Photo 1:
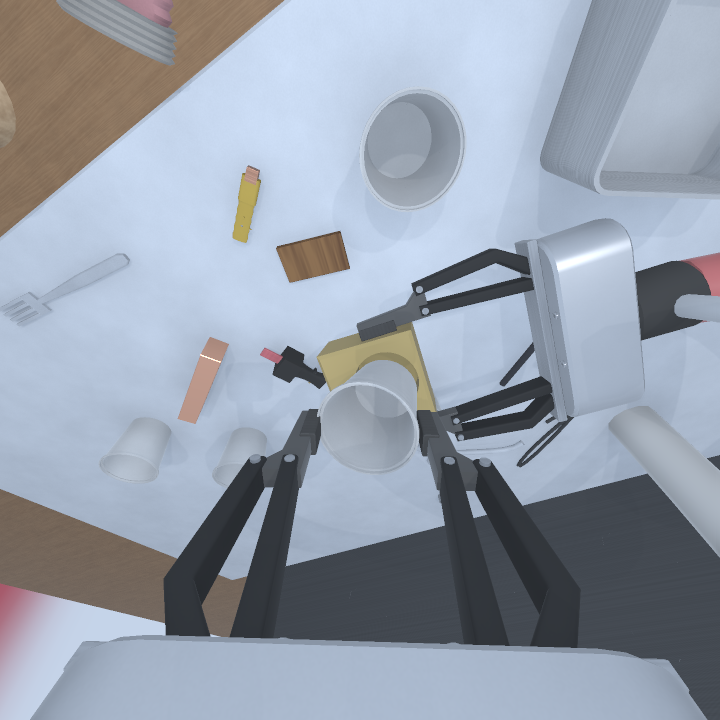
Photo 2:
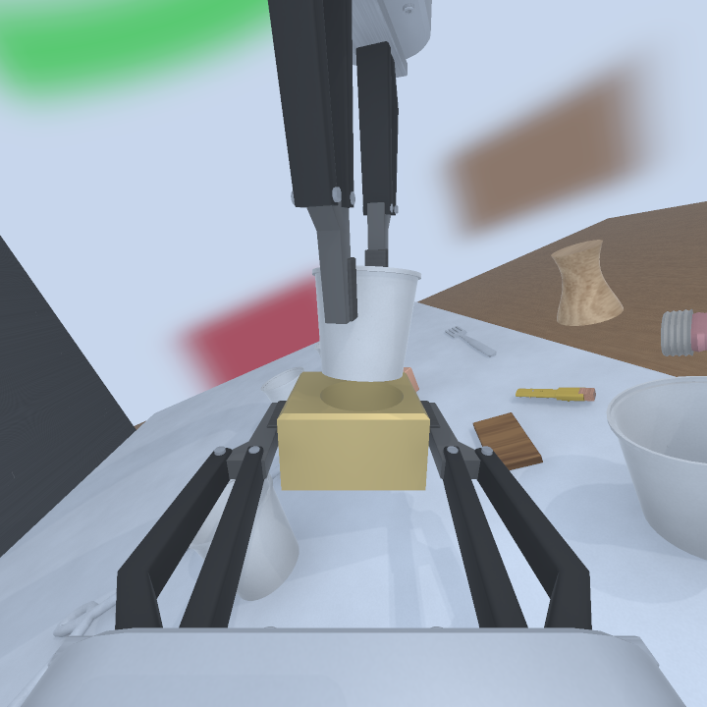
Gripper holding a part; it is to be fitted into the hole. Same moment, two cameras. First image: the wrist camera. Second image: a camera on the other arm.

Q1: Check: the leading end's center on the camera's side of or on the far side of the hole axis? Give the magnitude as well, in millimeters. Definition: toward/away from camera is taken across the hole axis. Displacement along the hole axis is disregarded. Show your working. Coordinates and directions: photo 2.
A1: Photo 2: leading end at (362, 372), hole at (361, 394)
Photo 1: leading end at (384, 389), hole at (386, 382)
Let g be the gap along the axis, d the offset away from photo 2's camera, and s the offset to the right in photo 2
s ≈ 0.1 mm
In photo 2 it looks 11.3 mm out along the axis: 0.93 g + 0.37 d = 11.3
In photo 1 it looks -0.1 mm across the axis (right is positive): -0.91 d - 0.42 s = -0.1
Solving: g = 12.1 mm, d = 0.1 mm
So: far side, 0.1 mm

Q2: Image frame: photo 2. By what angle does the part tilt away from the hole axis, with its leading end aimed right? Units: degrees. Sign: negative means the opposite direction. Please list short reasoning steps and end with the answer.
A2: Leading end at (362, 372)
50 mm back along its center line: (366, 277)
If it were straight, that would be at (362, 276)
The difference has a component of 3.7 px right
At about 1.98 px/mm, that's 3.7 / 1.98 = 1.9 mm
Its rear end leans asin(1.9 / 50) = 2° that way, so its leading end points left
So: -2

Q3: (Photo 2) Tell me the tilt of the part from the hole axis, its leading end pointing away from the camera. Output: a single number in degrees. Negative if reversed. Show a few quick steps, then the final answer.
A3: If it were straight, the part would be seen about 72° from end-on
It's seen about 79° from end-on
Its rear end leans 79 - 72 = 7° away from the camera, so its leading end points towards the camera
So: -7

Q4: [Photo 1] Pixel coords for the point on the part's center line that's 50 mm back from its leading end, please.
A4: (366, 428)

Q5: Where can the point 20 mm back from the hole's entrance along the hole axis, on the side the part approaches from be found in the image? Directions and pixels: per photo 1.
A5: (384, 395)

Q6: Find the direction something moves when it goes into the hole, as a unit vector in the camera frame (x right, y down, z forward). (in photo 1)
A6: [0.14, -0.34, 0.93]

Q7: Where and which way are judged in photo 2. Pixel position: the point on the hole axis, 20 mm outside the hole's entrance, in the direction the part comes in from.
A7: (361, 358)

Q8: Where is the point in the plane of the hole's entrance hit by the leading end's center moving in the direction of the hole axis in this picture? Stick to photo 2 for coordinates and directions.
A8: (361, 394)

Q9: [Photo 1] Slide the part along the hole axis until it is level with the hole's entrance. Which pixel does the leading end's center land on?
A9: (386, 382)
